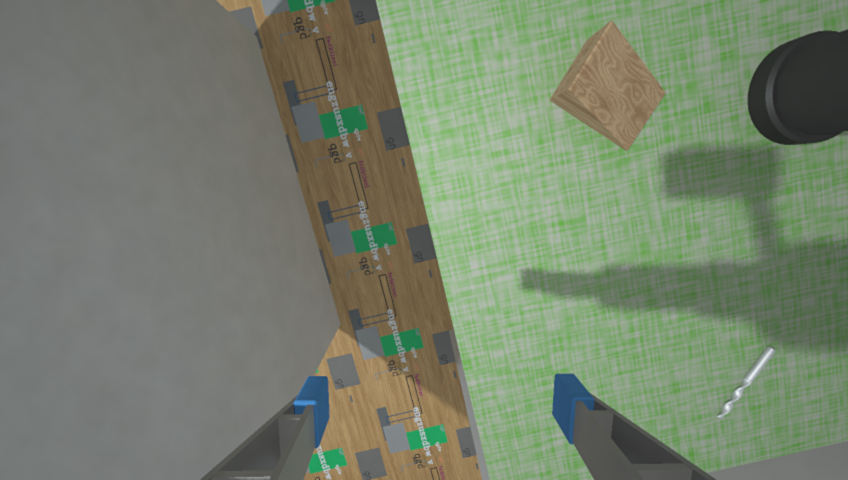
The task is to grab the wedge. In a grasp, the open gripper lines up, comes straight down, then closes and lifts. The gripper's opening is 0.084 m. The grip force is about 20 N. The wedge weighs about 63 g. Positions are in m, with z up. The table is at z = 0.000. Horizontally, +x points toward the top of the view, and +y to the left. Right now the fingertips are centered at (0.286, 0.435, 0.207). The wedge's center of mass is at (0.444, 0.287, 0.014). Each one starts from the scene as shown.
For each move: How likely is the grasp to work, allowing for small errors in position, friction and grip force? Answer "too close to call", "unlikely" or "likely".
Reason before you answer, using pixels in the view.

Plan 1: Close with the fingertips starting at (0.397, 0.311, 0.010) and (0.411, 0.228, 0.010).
Open fingertips: (570, 143) and (666, 127)
Their height above the table: 0.010 m
Way in: clear.
The fingers overlap it by 0.007 m from their tips.
They meet a corner or a slope.
That's too steep for friction to hold.
Answer: unlikely

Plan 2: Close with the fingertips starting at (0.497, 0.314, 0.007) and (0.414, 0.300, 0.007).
Open fingertips: (572, 20) and (582, 124)
Their height above the table: 0.007 m
Way in: a finger hits the wedge at (599, 120).
Answer: unlikely
